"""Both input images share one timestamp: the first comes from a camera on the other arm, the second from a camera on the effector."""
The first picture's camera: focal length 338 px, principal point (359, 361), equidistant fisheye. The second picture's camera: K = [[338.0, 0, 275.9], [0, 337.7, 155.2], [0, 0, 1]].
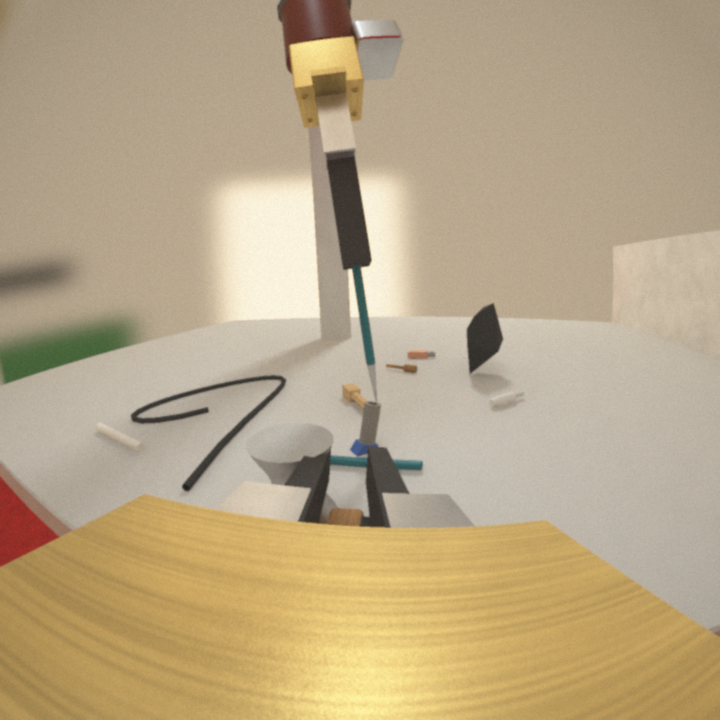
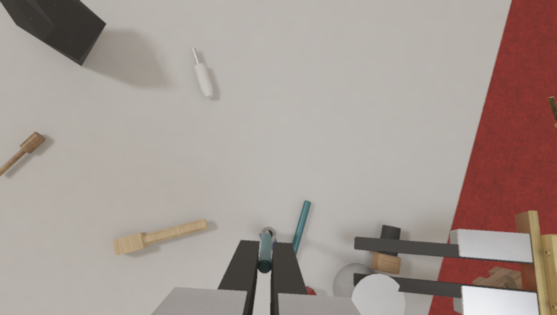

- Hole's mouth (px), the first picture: (373, 403)
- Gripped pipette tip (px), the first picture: (376, 401)
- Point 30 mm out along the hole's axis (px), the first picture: (379, 360)
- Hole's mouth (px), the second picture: (268, 234)
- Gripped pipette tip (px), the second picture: (267, 230)
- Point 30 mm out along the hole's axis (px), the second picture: (268, 228)
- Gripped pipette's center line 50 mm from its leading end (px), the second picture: (266, 244)
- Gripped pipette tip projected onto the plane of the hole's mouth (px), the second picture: (267, 231)
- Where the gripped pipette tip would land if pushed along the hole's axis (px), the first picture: (376, 403)
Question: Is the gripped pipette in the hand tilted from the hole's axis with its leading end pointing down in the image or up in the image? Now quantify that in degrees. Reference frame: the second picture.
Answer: Up, 16 degrees
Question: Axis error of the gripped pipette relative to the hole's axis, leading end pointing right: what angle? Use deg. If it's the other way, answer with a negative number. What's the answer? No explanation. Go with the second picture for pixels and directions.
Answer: 1
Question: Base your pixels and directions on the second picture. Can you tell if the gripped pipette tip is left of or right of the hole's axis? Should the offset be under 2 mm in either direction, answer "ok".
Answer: ok
